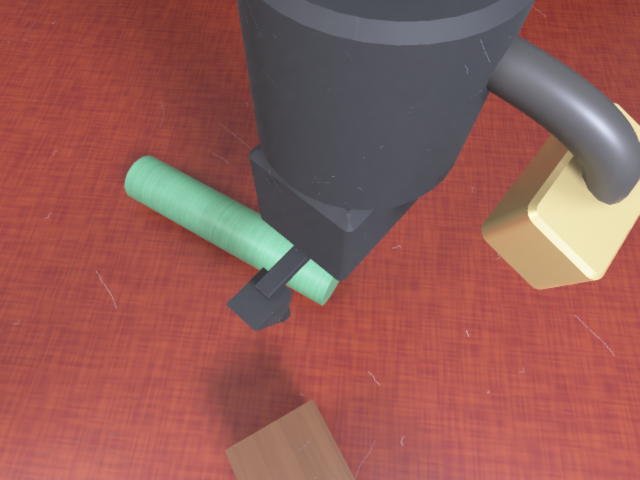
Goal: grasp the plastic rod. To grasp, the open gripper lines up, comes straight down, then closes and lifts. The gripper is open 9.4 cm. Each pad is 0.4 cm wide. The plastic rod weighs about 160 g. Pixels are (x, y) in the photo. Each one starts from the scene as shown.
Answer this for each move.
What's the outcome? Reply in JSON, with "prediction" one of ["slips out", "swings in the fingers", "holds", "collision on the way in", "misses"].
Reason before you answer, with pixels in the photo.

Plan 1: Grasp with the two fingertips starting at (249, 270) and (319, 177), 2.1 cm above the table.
Way in: clear.
The fingers overlap it by 1.6 cm from their tips.
Width at the pads: 3.6 cm
Once gripped, the pads press on it about 10° from head-on.
Weight: about 160 g
Center of mass: (233, 227), 3.2 cm horizontally from the middle of where it's gripped
The pads can hold that.
Answer: {"prediction": "holds"}

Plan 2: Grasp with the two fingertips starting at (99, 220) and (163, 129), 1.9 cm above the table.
Way in: clear.
Between the pads: nothing. They close 0.4 cm to the side of it.
Answer: {"prediction": "misses"}

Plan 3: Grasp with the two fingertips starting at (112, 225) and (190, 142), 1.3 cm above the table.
Way in: clear.
The fingers overlap it by 2.4 cm from their tips.
Width at the pads: 3.5 cm
Once gripped, the pads press on it head-on.
Weight: about 160 g
Center of mass: (233, 227), 8.1 cm horizontally from the middle of where it's gripped
The pads can hold that.
Answer: {"prediction": "holds"}

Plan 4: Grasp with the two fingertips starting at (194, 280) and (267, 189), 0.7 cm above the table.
Way in: clear.
The fingers overlap it by 3.0 cm from their tips.
Width at the pads: 3.6 cm
Once gripped, the pads press on it head-on.
Weight: about 160 g
Center of mass: (233, 227), 0.2 cm horizontally from the middle of where it's gripped
The pads can hold that.
Answer: {"prediction": "holds"}

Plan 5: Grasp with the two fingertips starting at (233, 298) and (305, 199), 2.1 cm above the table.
Way in: clear.
The fingers overlap it by 1.6 cm from their tips.
Width at the pads: 3.5 cm
Once gripped, the pads press on it about 10° from head-on.
Weight: about 160 g
Center of mass: (233, 227), 3.4 cm horizontally from the middle of where it's gripped
The pads can hold that.
Answer: {"prediction": "holds"}
